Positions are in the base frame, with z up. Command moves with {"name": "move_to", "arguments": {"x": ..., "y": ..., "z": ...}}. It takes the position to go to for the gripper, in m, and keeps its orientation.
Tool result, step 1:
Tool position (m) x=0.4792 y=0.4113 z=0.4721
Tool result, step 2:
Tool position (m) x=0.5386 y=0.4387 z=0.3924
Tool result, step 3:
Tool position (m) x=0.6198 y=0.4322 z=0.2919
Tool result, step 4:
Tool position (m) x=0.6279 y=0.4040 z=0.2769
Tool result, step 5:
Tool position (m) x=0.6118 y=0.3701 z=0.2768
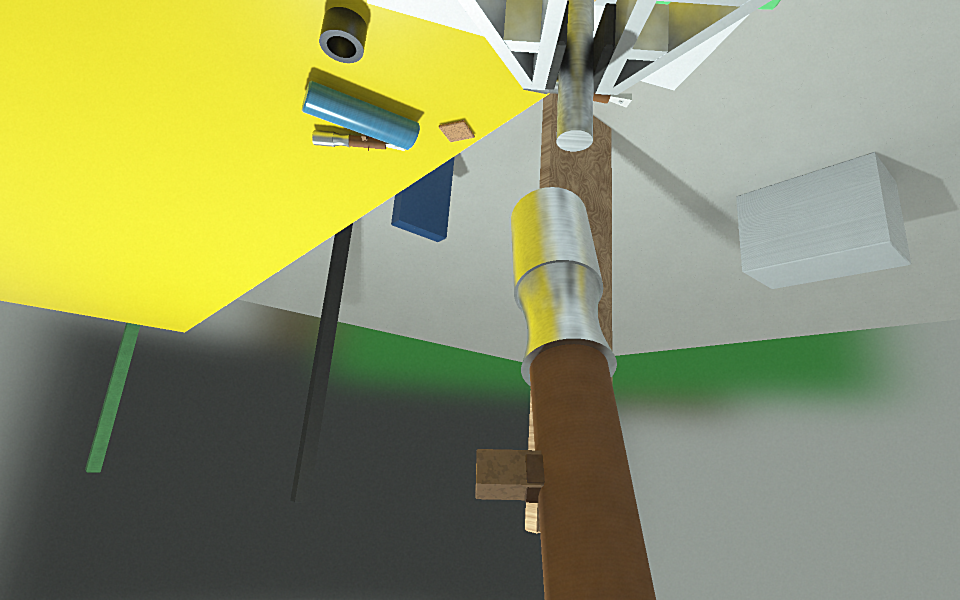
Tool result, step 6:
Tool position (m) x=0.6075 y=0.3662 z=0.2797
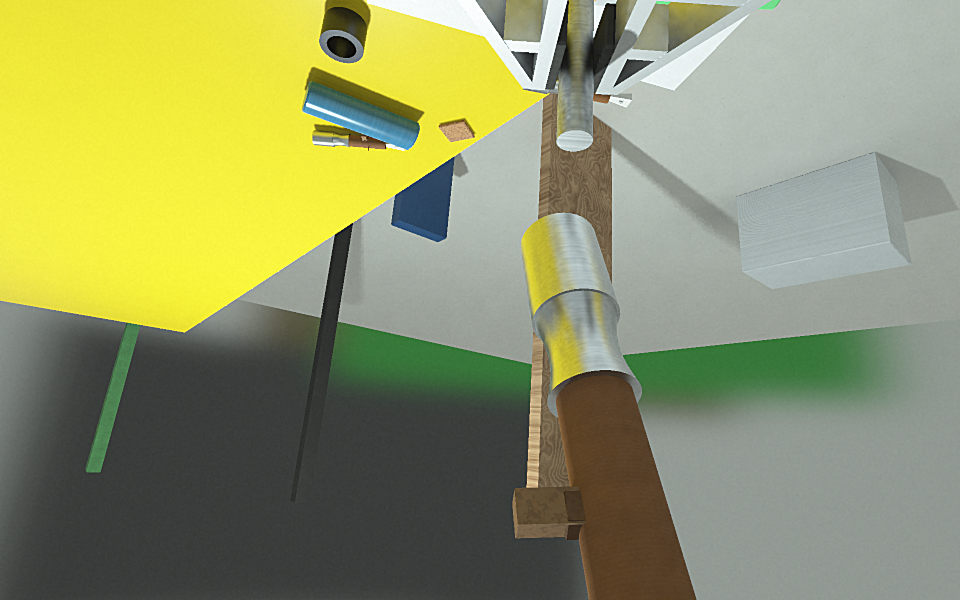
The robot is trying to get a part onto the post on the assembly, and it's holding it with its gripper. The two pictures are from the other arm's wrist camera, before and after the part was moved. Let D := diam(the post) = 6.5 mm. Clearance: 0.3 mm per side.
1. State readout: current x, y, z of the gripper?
x=0.6075 y=0.3662 z=0.2797

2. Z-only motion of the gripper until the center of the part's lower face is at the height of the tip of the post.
{"name": "move_to", "arguments": {"x": 0.6075, "y": 0.3662, "z": 0.2597}}
